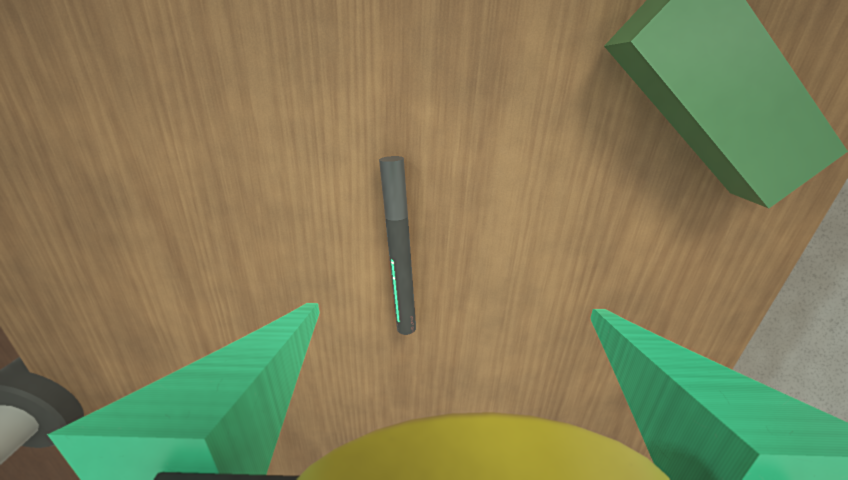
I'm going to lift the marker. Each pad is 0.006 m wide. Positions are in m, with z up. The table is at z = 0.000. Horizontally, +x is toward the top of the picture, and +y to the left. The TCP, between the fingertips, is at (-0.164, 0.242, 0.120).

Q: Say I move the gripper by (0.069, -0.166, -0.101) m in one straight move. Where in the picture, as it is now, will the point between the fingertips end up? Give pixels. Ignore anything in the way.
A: (743, 103)

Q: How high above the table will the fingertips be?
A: 0.019 m

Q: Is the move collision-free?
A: No.

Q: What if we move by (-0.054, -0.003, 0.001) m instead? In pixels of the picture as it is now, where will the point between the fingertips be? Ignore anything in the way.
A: (455, 406)

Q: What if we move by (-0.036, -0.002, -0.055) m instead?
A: (450, 302)
